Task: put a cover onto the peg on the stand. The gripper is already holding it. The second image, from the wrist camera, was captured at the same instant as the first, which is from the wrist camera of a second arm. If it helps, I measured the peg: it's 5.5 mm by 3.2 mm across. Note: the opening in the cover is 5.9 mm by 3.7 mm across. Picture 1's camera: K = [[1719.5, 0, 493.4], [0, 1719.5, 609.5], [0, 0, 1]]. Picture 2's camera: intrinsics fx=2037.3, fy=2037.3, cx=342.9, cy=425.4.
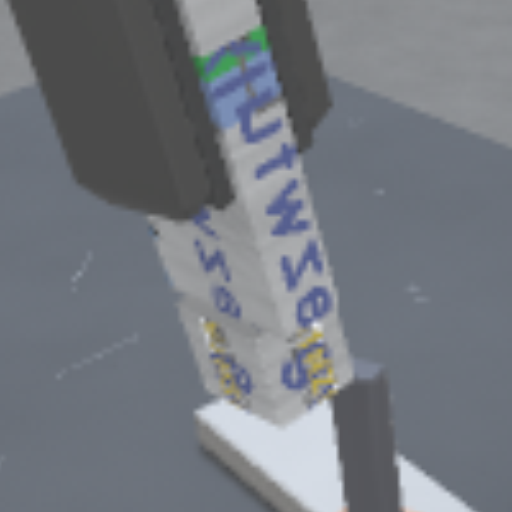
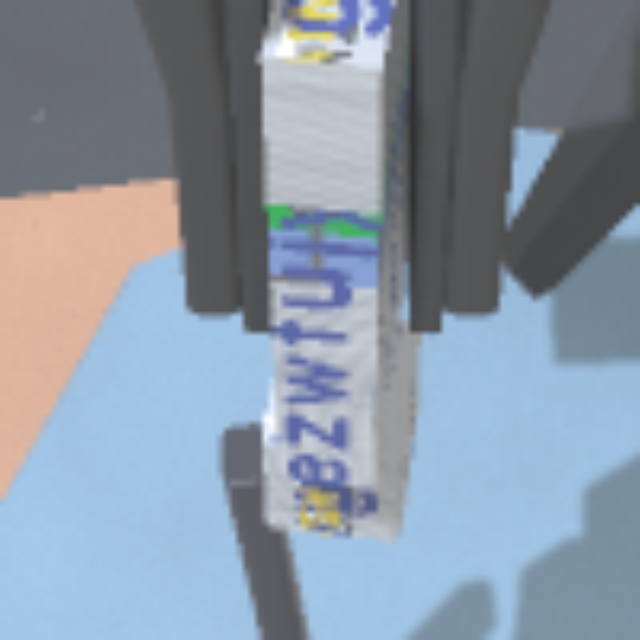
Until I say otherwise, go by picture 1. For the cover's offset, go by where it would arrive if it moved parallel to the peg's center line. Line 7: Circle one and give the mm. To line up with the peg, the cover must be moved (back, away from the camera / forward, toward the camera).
Back, away from the camera, 3 mm
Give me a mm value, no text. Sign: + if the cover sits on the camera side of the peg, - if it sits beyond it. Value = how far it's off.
3
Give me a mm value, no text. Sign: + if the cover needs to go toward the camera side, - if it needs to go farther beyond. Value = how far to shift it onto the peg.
-3
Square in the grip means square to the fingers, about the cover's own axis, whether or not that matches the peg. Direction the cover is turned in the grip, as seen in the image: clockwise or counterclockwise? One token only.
clockwise
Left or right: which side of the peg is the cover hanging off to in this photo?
left
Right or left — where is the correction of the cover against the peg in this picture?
Right
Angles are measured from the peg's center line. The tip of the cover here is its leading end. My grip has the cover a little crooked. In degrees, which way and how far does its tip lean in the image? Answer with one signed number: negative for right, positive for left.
-7°
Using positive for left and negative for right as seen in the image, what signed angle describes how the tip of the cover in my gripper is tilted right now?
-7°
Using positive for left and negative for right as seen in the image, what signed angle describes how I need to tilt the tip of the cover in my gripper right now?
7°
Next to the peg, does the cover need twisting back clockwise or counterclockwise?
counterclockwise
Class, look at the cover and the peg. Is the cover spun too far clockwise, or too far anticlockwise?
clockwise
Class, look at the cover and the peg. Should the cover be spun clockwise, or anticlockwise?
anticlockwise
